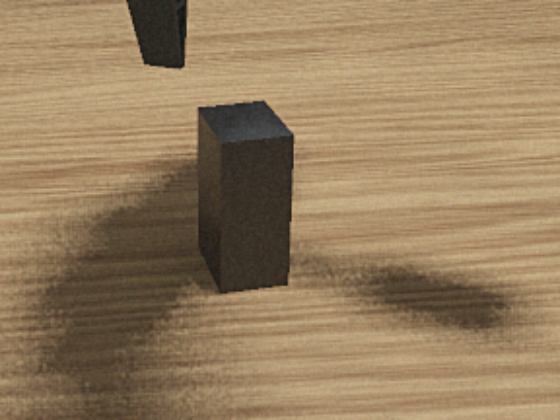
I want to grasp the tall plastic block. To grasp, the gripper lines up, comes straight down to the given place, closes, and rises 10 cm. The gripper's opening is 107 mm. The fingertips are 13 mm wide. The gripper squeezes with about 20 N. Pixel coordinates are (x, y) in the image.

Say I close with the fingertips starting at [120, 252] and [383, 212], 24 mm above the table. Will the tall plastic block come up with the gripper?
Yes
